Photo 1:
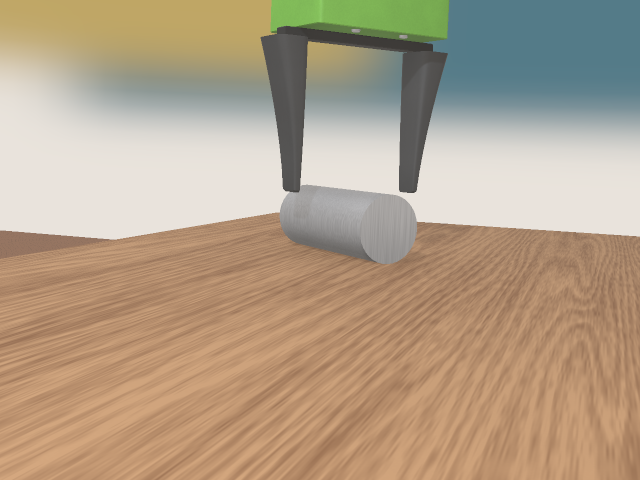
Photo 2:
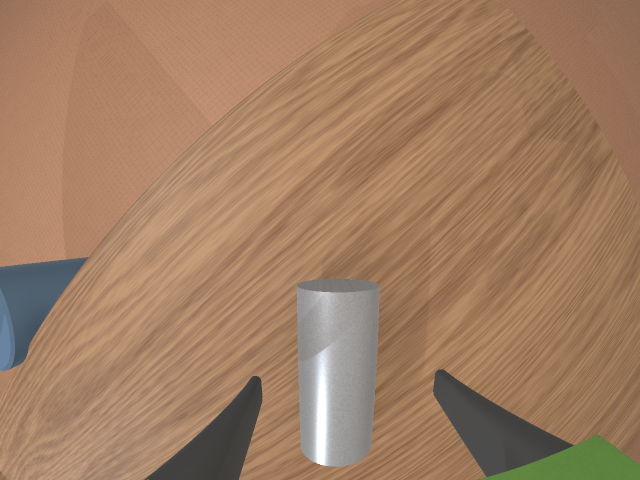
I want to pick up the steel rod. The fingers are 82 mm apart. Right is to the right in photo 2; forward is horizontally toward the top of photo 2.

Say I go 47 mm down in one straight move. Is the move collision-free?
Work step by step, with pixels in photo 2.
Path of the gripper's tip: (350, 389) to (342, 352)
Height above the table: 38 mm to -9 mm
After 38 mm, a finger hits the table at (266, 350).
Answer: No.
